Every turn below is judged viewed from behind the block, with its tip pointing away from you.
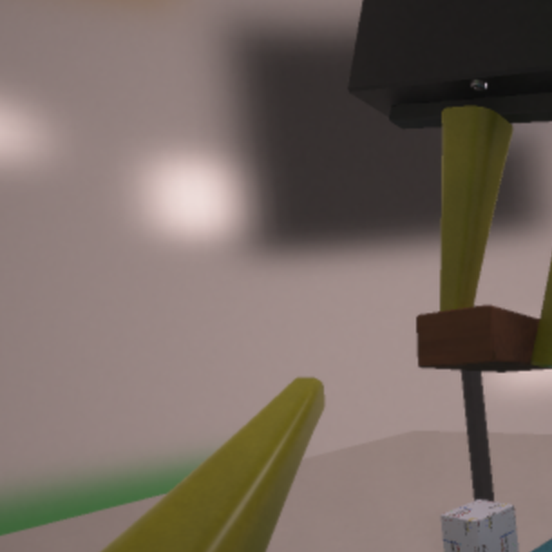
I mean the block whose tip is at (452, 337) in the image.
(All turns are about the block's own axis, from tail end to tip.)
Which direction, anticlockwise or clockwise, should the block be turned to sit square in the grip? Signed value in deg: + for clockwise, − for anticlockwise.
-16
